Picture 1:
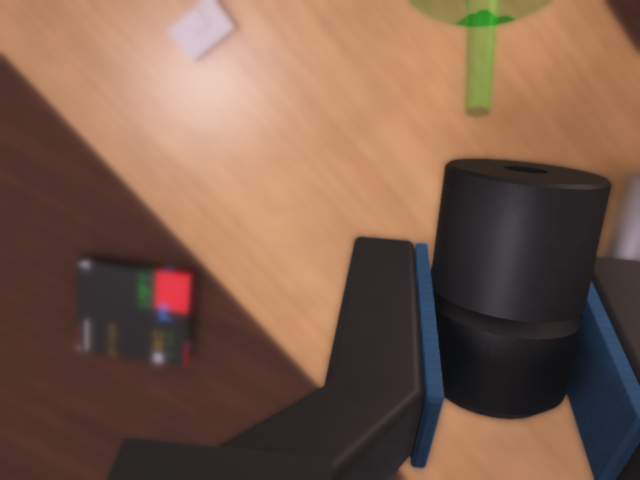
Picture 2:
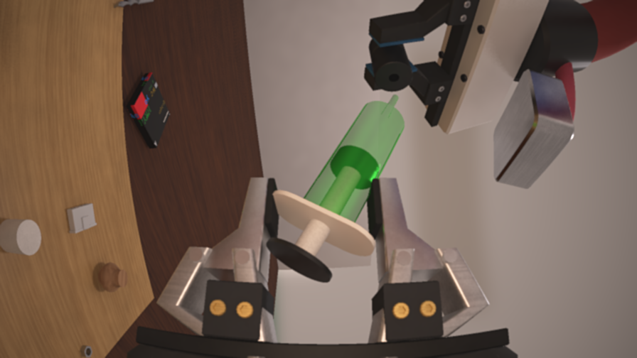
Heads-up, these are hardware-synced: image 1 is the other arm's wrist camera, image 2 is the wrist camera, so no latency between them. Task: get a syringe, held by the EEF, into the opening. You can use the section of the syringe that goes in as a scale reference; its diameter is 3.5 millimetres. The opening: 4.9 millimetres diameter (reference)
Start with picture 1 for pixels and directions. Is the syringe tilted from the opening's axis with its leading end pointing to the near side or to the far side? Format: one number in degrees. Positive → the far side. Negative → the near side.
-27
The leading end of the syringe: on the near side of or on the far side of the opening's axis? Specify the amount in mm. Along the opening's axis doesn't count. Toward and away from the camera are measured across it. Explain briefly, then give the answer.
Picture 1: leading end at (477, 112), opening at (525, 169)
Picture 2: leading end at (395, 96), opening at (393, 77)
Let g be the gap along the axis, d the offset away from picture 1's camera, and s the offset to the right in picture 1
s ≈ -6.2 mm
In picture 1 it looks 5.7 mm out along the axis: 0.99 g + 0.13 d + 0.01 s = 5.7
In picture 2 it looks -1.3 mm across the axis (right is positive): -0.84 d + 0.55 s = -1.3
Solving: g = 6.2 mm, d = -2.5 mm
Answer: Near side, 2.5 mm
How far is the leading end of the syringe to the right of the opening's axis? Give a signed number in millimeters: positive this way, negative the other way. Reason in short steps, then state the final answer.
Leading end at (477, 112), opening at (525, 169)
Gap along the axis ≈ 6.1 mm
Pushed straight in, it lands at (469, 166)
Its miss has a component of 55.9 px left
Scale that way ≈ 9.08 px/mm
Offset = 55.9 / 9.08 = 6.2 mm
Answer: -6.2
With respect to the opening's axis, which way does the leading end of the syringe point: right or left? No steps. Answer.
Right
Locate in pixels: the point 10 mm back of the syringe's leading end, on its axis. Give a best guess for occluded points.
(481, 31)
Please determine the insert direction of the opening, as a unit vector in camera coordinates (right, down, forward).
[-0.07, 0.96, 0.28]
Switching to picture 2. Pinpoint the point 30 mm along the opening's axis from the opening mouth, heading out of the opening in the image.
(404, 124)
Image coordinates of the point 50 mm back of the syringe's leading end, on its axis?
(350, 174)
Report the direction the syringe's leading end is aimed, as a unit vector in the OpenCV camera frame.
[0.48, -0.73, 0.49]
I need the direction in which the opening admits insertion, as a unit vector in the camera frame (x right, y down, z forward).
[0.01, -0.83, 0.55]
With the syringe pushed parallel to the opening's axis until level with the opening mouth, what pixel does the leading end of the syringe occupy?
(393, 88)
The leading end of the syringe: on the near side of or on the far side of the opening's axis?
Far side
